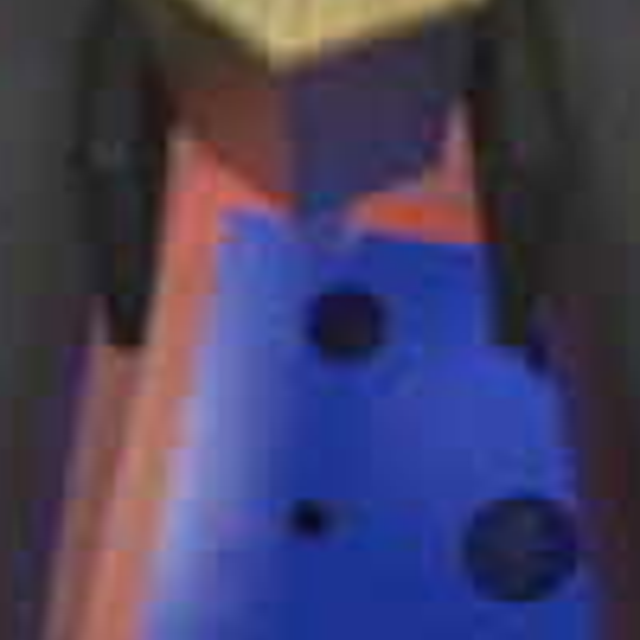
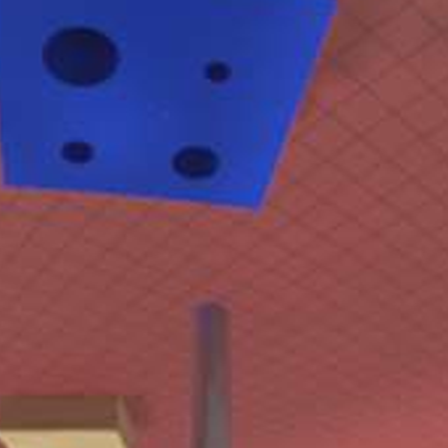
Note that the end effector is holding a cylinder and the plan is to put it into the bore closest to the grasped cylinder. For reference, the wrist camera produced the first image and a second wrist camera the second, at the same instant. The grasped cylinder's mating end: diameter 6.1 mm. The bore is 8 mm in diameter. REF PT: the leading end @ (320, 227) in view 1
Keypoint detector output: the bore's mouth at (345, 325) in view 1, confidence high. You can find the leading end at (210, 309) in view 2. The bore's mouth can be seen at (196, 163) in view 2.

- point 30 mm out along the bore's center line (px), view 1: (351, 284)
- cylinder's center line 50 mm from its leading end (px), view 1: (320, 33)
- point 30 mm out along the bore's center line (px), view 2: (193, 316)
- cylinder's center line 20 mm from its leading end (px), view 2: (210, 435)
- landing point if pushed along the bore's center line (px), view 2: (210, 185)
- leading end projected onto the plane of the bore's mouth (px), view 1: (319, 271)
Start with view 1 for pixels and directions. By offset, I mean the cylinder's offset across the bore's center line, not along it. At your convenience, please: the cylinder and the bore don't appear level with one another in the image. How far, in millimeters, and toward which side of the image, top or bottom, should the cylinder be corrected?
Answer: Toward the bottom, 5.5 mm
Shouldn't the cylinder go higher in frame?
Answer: No
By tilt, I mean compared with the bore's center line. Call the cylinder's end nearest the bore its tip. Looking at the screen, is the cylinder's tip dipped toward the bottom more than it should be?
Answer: Yes
